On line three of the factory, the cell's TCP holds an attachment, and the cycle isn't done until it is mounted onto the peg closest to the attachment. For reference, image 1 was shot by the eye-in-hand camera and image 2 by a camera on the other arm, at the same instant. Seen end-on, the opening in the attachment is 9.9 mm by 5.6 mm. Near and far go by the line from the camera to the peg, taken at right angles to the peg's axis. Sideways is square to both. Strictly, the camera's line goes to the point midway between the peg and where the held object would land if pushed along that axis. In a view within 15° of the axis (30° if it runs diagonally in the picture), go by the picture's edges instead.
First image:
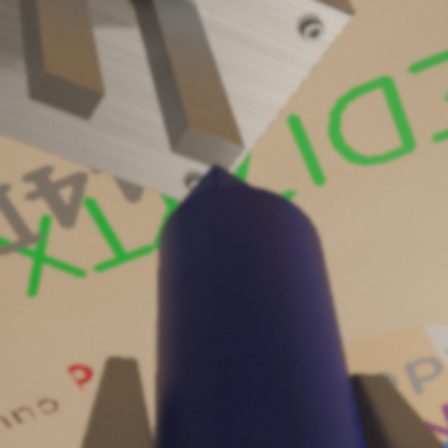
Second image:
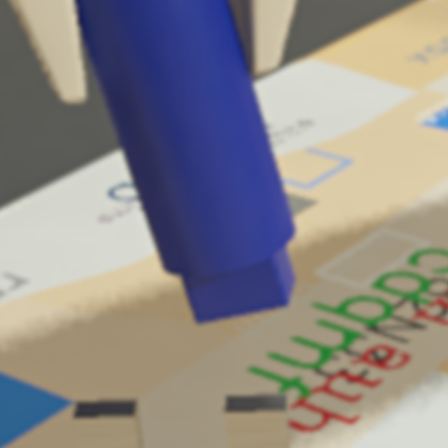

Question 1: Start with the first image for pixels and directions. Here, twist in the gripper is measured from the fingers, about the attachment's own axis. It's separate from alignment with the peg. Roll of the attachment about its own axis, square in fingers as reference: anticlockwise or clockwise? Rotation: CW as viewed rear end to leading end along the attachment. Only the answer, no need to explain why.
clockwise
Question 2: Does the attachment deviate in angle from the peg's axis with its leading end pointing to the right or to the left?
right
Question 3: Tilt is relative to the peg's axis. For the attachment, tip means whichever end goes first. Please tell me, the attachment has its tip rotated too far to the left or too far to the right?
Too far to the right.
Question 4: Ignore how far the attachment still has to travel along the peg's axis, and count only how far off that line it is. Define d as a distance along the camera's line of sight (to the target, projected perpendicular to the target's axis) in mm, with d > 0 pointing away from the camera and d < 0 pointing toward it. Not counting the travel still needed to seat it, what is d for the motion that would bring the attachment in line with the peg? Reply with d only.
1.3
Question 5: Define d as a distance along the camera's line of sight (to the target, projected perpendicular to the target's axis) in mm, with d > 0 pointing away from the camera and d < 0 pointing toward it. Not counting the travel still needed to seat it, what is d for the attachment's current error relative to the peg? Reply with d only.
-1.3
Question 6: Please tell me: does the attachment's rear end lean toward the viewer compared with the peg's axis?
yes
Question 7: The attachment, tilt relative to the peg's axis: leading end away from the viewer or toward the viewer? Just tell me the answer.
away
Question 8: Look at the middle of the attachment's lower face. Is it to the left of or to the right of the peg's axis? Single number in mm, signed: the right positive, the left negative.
0.9
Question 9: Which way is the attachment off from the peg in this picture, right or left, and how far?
Right, 0.9 mm
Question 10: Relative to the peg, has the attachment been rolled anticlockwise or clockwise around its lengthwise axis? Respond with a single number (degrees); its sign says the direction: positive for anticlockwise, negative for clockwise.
-6
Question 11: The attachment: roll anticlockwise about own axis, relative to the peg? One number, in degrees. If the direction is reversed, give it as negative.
-6
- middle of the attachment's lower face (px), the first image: (236, 216)
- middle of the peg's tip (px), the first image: (208, 150)
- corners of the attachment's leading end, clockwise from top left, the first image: (214, 160), (305, 218), (256, 269), (168, 214)
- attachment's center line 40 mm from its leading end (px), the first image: (254, 419)
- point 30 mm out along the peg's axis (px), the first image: (252, 297)
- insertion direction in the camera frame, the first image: [-0.01, -0.62, 0.78]
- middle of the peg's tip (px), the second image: (255, 403)
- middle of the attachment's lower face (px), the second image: (246, 302)
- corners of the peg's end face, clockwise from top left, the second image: (225, 395), (286, 393), (286, 411), (224, 413)
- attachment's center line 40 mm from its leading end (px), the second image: (160, 35)
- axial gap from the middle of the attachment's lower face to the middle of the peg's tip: 16.5 mm
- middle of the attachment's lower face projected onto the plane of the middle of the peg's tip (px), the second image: (254, 397)
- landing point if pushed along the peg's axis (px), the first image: (212, 141)
